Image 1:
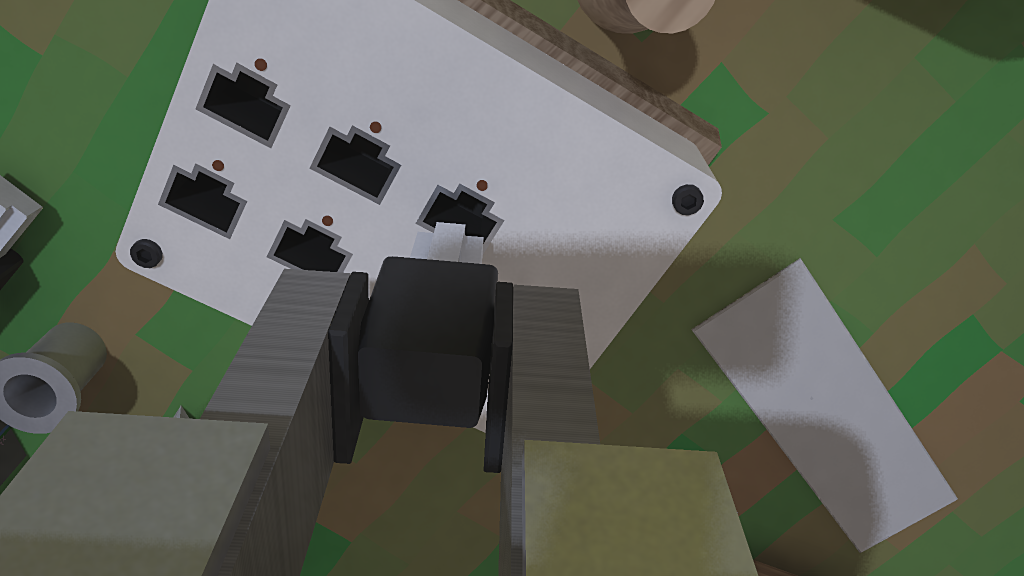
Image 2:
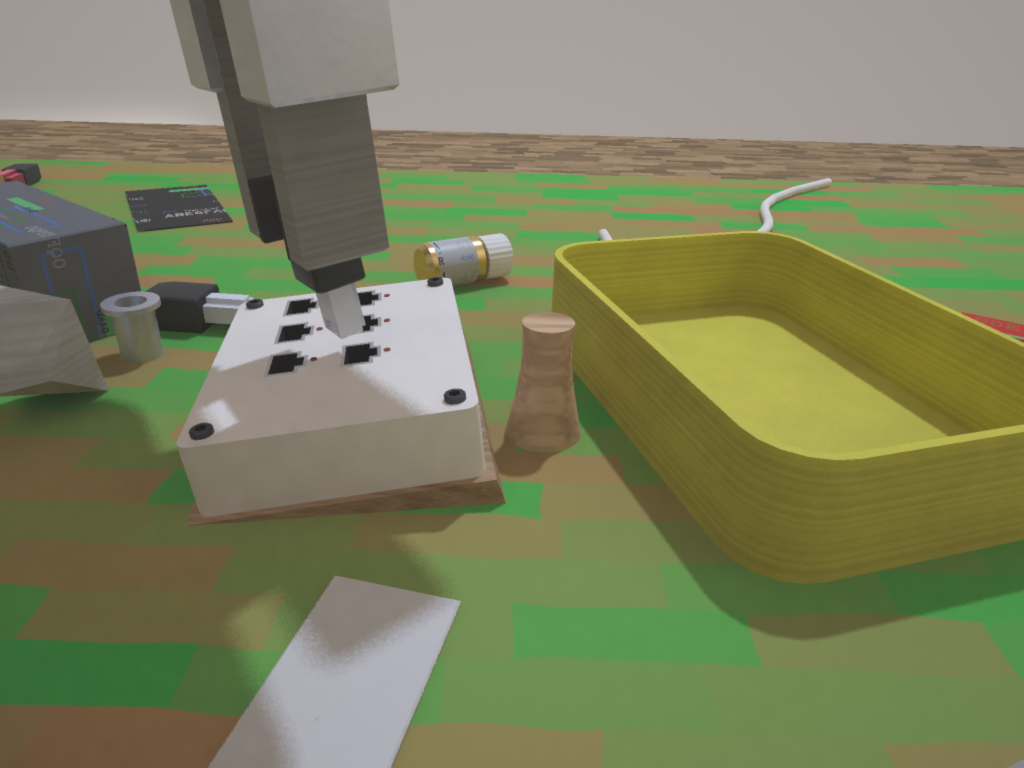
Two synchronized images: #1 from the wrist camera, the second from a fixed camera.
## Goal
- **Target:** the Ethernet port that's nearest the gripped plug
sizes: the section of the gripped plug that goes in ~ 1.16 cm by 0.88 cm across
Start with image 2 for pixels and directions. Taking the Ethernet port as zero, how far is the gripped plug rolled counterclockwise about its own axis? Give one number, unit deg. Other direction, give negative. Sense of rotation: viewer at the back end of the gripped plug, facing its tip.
26

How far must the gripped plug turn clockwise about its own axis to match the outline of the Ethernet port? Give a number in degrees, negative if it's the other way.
26

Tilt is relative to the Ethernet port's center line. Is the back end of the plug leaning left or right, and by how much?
Left, 4°

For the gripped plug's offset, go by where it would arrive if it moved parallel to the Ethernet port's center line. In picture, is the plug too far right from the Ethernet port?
No

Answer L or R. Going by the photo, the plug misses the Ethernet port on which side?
L
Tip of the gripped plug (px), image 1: [450, 250]
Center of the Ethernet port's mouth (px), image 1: [459, 221]
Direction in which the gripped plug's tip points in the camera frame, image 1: [0.04, -0.53, 0.84]
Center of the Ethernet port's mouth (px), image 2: [357, 354]
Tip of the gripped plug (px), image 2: [344, 329]
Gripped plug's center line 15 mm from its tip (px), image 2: [330, 279]
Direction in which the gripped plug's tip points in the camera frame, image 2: [0.14, 0.87, 0.47]
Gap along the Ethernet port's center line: 7.9 mm
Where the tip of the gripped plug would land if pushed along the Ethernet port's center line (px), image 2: [349, 354]
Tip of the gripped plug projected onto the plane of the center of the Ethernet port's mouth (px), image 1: [453, 231]
